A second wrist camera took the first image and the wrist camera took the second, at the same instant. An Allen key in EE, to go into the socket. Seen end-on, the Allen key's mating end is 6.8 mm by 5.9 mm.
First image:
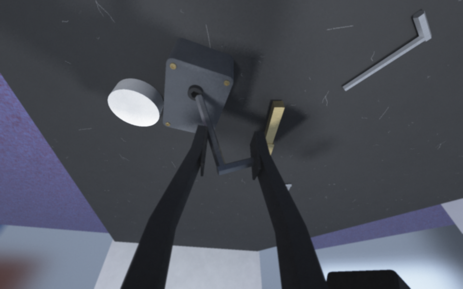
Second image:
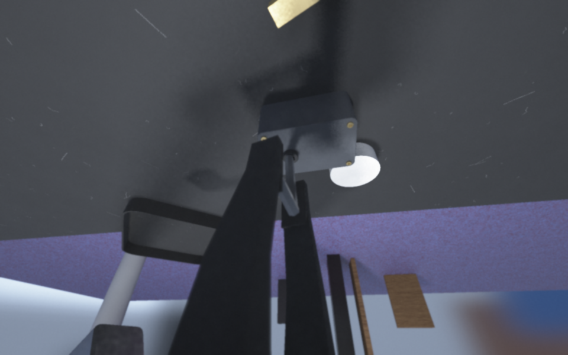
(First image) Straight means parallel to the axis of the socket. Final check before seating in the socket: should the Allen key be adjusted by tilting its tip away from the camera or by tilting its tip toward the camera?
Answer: It should be adjusted by tilting its tip 6° away from the camera.

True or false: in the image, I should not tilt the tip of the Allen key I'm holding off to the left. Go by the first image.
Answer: True

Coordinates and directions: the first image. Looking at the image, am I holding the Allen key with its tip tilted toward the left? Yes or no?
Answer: Yes

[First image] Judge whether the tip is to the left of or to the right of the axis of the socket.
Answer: Right

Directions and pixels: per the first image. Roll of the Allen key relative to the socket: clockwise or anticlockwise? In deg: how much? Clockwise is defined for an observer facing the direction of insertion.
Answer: Unclear from this view: somewhere between 14° clockwise and 16° anticlockwise. I'd look again from closer, or from another side.
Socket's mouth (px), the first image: (195, 94)
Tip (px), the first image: (199, 97)
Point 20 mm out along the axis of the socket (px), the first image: (191, 110)
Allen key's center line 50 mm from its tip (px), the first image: (215, 148)
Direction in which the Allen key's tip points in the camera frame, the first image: [-0.32, -0.85, 0.42]
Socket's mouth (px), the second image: (290, 158)
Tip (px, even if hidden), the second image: (289, 158)
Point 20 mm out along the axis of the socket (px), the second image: (291, 177)
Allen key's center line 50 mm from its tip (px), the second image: (291, 191)
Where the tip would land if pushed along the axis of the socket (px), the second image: (289, 156)
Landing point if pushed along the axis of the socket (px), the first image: (199, 95)

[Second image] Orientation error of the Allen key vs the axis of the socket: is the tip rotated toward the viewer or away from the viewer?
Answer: Away

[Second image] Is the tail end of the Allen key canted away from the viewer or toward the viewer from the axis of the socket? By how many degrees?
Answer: Toward, 22°
